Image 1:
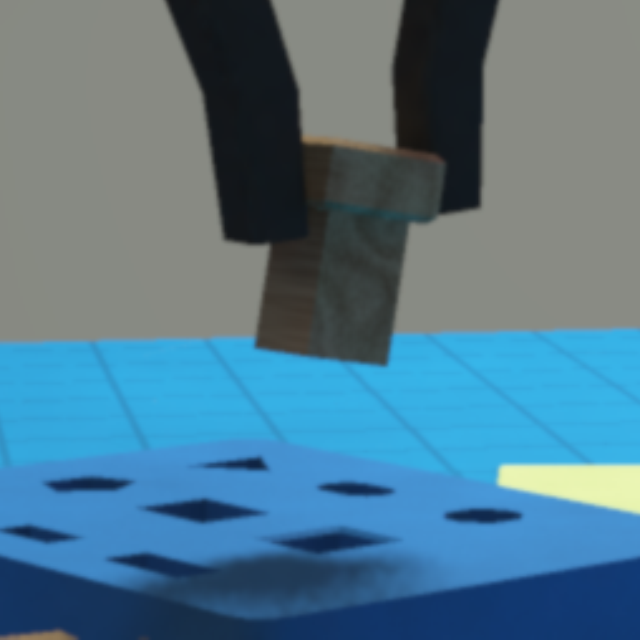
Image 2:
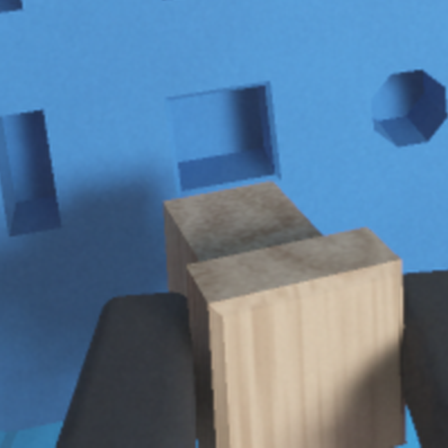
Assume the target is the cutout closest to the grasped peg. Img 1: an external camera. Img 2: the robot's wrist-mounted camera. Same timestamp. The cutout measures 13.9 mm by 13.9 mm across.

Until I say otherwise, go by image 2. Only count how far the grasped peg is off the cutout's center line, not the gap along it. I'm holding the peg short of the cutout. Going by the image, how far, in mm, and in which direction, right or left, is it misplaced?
3.9 mm, left
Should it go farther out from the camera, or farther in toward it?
Farther in toward the camera, 1.9 mm.
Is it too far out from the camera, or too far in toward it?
Too far out from the camera, 1.9 mm.
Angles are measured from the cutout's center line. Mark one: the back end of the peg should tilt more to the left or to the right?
left
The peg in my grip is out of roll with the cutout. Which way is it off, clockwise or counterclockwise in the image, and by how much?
Clockwise, by 4°.
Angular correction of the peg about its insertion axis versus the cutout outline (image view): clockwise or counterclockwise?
counterclockwise
